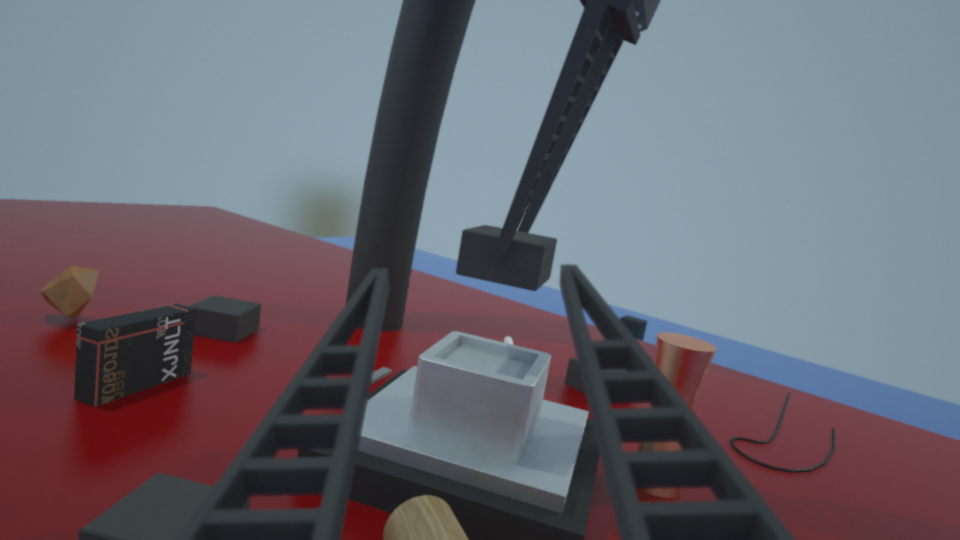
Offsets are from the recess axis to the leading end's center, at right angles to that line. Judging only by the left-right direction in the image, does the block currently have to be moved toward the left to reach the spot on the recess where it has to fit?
Yes
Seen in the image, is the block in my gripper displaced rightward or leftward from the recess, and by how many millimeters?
Rightward, 1.2 mm
